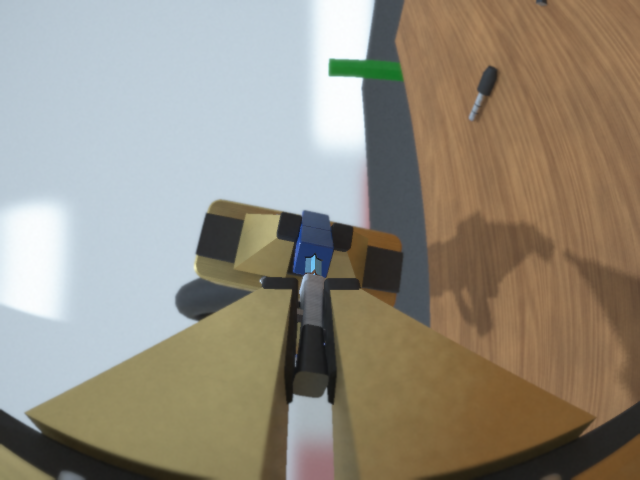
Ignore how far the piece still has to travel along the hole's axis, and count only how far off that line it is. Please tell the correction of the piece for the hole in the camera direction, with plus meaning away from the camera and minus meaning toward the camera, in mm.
+5 mm
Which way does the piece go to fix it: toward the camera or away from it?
Away from the camera, 5 mm.
